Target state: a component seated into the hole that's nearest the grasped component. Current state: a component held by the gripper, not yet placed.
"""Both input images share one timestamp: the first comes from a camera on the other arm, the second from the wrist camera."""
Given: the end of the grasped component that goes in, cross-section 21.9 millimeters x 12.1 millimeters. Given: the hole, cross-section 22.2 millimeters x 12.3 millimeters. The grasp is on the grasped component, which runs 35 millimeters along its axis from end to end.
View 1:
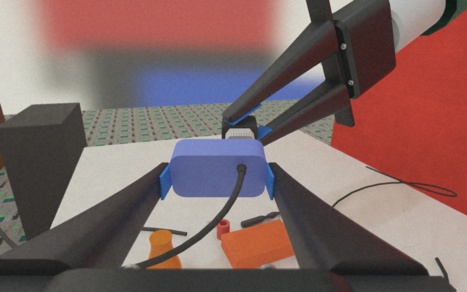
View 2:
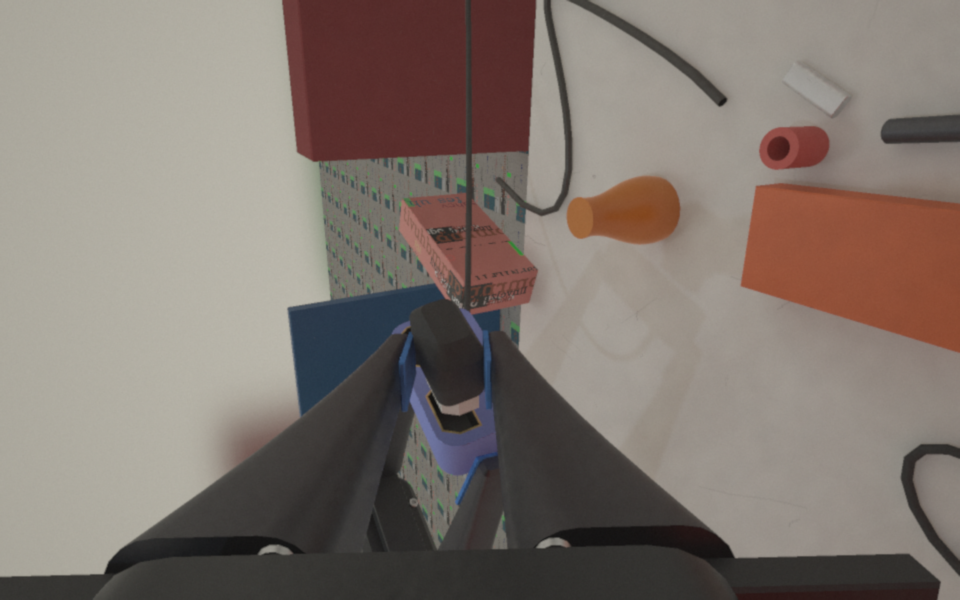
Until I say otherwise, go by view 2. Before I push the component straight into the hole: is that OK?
Yes. It's lined up and straight, so slide it straight in.
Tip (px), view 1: [240, 142]
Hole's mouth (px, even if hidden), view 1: [240, 150]
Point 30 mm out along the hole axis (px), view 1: [239, 129]
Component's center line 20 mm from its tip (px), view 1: [239, 129]
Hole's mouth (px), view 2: [451, 406]
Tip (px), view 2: [449, 389]
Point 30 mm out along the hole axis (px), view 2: [447, 353]
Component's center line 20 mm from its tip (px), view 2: [447, 353]
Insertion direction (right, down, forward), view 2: [0.02, 0.72, 0.69]
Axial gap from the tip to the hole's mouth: 10.2 mm
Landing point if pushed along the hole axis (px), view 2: [451, 406]
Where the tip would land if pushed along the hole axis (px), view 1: [240, 150]

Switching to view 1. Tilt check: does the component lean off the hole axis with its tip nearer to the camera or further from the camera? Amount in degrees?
0 degrees
